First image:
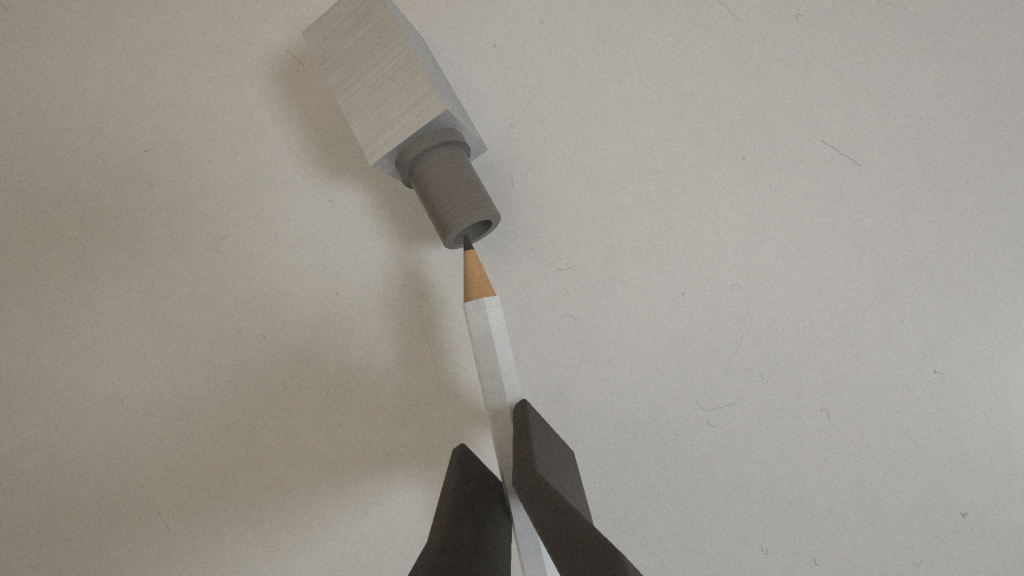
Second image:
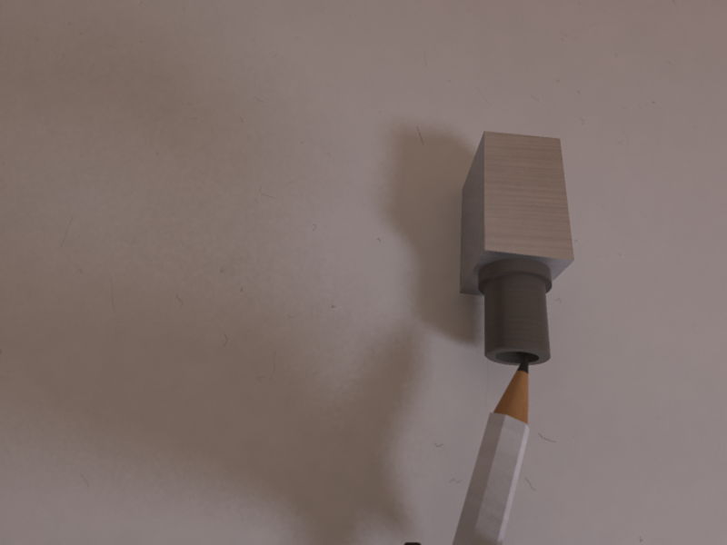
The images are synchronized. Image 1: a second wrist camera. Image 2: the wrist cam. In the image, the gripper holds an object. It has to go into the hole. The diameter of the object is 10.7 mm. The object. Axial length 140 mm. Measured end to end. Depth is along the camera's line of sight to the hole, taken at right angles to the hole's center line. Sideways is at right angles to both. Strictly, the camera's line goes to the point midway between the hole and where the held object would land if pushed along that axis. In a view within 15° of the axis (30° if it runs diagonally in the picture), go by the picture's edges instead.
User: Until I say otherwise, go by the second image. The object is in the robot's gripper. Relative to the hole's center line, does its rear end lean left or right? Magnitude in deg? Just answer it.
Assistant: 15° left
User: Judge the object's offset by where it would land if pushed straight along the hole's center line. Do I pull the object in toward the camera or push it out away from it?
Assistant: Push it out away from the camera, 7.5 mm.
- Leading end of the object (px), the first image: [465, 235]
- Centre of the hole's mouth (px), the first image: [473, 232]
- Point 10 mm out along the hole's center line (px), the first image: [489, 261]
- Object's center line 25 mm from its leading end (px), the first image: [486, 324]
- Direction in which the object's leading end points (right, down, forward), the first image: [-0.23, -0.97, 0.13]
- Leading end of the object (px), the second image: [526, 358]
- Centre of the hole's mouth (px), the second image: [516, 357]
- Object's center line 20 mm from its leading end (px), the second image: [508, 427]
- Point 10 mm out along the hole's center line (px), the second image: [518, 391]
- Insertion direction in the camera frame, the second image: [0.14, -0.89, 0.43]
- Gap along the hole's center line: 2.3 mm
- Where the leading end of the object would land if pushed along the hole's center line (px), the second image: [525, 350]
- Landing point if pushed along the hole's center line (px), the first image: [461, 228]
